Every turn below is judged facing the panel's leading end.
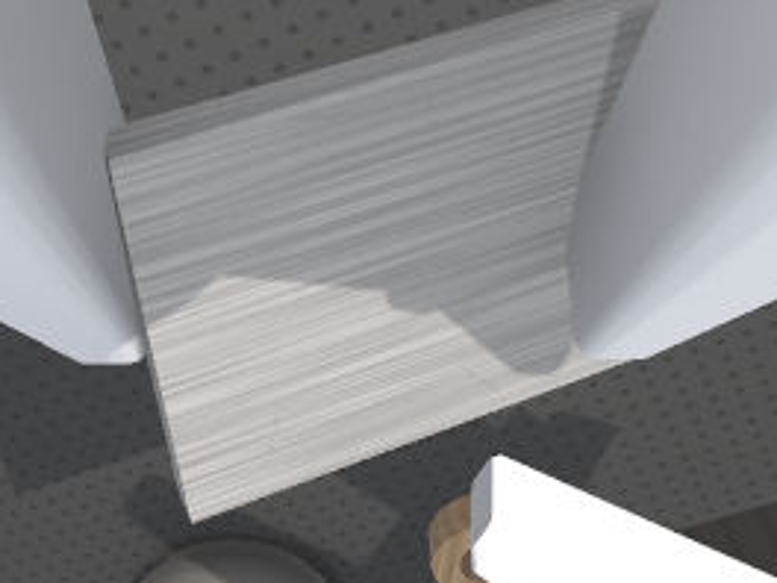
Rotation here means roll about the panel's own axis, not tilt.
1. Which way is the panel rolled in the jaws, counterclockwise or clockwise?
Clockwise
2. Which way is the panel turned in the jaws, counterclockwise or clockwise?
Clockwise
